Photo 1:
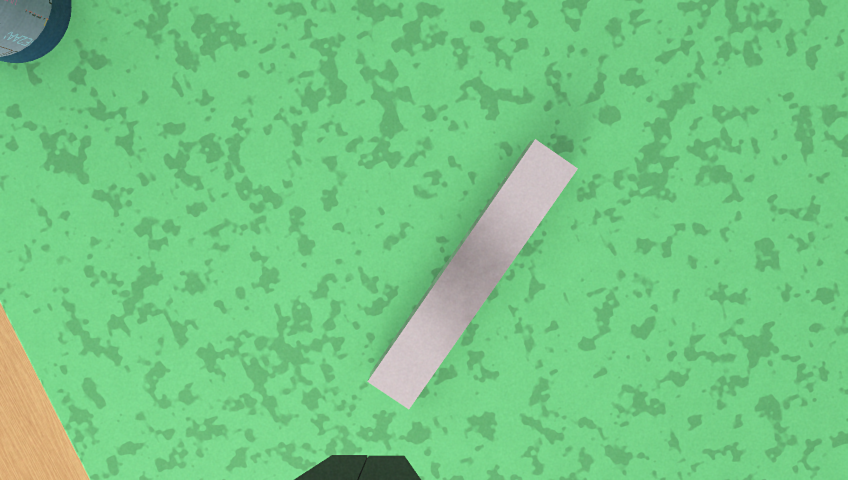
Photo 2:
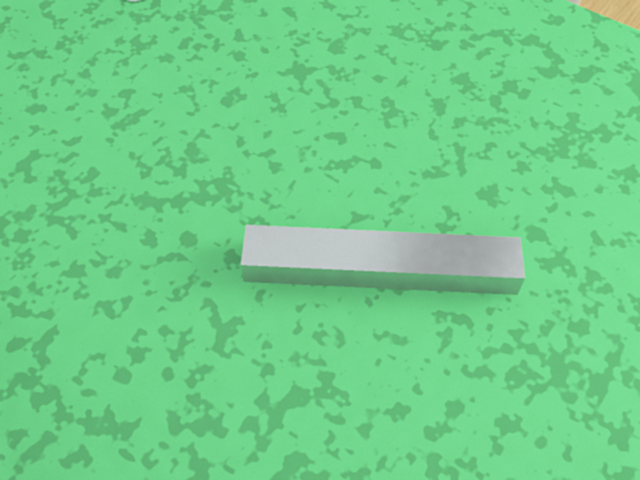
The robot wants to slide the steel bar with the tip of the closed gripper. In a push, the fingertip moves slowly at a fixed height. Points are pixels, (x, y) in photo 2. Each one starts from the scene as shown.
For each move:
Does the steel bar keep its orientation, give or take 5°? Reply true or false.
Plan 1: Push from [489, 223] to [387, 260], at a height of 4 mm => false
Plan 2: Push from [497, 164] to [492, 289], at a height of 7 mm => false
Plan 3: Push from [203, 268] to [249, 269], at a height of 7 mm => true
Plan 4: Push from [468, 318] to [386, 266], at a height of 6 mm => false
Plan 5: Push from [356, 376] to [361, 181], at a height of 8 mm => false
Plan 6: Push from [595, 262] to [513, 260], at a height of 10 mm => true
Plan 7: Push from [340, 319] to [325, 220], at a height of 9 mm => false
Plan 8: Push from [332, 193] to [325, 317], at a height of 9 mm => false
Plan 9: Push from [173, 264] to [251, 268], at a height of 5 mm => true
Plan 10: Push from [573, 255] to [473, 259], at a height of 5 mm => true
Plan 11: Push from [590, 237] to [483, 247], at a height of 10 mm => true
